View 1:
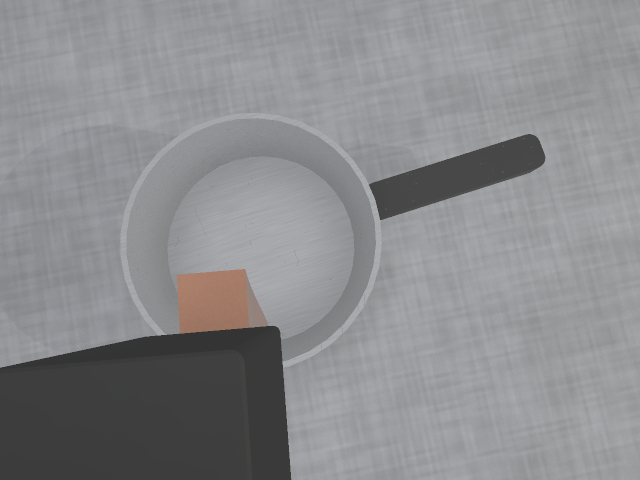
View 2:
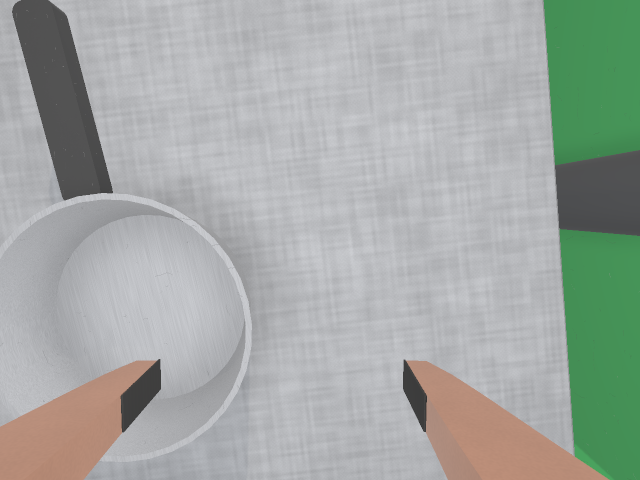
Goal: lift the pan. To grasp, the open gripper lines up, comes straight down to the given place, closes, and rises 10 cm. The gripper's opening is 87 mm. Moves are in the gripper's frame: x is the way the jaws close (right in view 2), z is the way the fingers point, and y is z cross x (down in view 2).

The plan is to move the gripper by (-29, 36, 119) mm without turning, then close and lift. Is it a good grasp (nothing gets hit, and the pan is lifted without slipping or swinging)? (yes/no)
no

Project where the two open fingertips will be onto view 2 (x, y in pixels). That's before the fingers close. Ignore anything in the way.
(186, 353) and (318, 353)

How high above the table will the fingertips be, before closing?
21 mm
